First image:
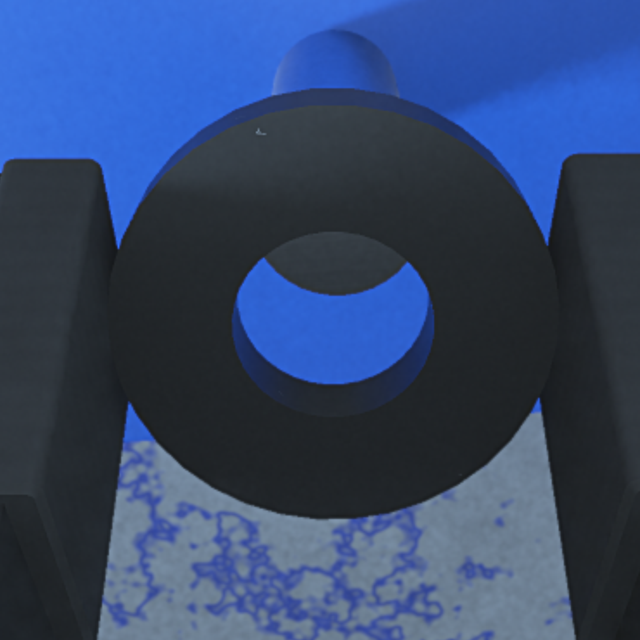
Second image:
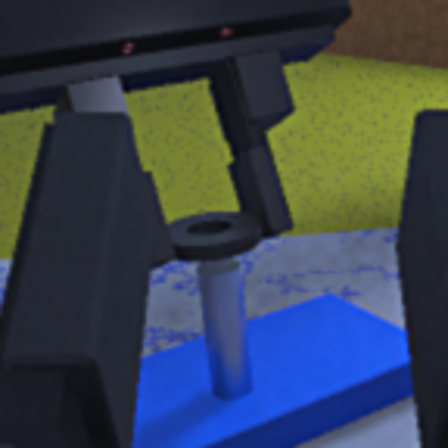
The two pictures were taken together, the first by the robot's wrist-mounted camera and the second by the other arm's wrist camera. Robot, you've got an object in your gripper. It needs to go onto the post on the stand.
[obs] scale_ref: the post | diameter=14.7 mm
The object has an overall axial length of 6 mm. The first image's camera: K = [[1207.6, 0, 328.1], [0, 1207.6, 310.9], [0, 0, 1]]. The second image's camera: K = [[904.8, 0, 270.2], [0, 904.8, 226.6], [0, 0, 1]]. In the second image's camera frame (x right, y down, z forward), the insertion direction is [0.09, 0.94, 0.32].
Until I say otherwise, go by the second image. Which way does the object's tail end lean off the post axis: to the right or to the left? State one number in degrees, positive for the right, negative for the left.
0
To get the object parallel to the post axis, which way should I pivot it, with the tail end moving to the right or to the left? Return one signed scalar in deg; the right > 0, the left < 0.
0
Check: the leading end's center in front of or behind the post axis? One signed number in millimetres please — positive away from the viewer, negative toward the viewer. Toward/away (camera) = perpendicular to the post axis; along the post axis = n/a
5
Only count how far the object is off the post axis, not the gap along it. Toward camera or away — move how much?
5 mm toward the camera.
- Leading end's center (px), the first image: (332, 298)
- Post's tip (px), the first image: (337, 215)
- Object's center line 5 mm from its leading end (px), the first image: (333, 323)
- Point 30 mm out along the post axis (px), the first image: (340, 370)
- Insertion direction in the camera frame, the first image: [0.00, -0.39, 0.92]
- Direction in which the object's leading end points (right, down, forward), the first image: [0.00, -0.39, 0.92]
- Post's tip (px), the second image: (218, 266)
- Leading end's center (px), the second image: (211, 243)
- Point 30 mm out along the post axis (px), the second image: (208, 179)
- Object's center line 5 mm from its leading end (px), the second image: (209, 229)
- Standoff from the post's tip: 6 mm
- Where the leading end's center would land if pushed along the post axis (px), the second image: (213, 261)
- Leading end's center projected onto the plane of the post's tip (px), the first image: (332, 269)
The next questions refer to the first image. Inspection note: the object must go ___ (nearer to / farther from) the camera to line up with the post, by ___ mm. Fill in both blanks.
Nearer to, 5 mm
